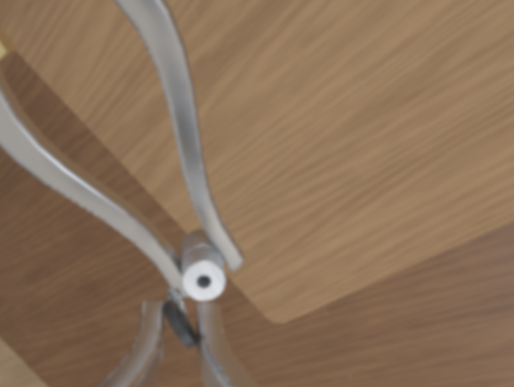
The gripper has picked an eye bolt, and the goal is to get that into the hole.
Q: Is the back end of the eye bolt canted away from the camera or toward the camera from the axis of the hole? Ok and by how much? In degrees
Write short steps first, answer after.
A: Leading end at [174, 293]
30 mm back along its center line: [182, 332]
If it were straight, that would be at [173, 339]
The difference has a component of 6.4 px toward the camera
At about 3.0 px/mm, that's 6.4 / 3.0 = 2.1 mm
Its back end leans asin(2.1 / 30) = 4° that way, so its leading end points away from the camera
Answer: Toward, 4°

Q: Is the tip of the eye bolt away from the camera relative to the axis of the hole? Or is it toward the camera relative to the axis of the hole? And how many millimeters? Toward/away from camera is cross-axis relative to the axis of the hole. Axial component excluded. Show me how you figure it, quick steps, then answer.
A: Leading end at [174, 293], hole at [203, 281]
Gap along the axis ≈ 9.8 mm
Pushed straight in, it lands at [174, 281]
Its miss has a component of 1.3 px toward the camera
Scale that way ≈ 2.62 px/mm
Offset = 1.3 / 2.62 = 0.5 mm
Answer: Toward, 0.5 mm

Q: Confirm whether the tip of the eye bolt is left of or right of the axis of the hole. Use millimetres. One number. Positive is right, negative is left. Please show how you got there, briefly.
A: Leading end at [174, 293], hole at [203, 281]
Gap along the axis ≈ 9.8 mm
Pushed straight in, it lands at [174, 281]
Its miss has a component of 29.8 px left
Scale that way ≈ 2.89 px/mm
Offset = 29.8 / 2.89 = 10.3 mm
Answer: -10.3

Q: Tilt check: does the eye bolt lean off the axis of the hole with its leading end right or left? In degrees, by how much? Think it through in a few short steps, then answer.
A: Leading end at [174, 293]
30 mm back along its center line: [182, 332]
If it were straight, that would be at [173, 339]
The difference has a component of 8.8 px right
At about 3.45 px/mm, that's 8.8 / 3.45 = 2.6 mm
Its back end leans asin(2.6 / 30) = 5° that way, so its leading end points left
Answer: Left, 5°

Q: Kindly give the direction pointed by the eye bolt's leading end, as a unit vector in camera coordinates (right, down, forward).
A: [-0.09, -0.39, 0.92]

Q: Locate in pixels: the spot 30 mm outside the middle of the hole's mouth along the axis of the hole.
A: [207, 323]

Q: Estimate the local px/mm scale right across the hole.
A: 2.9
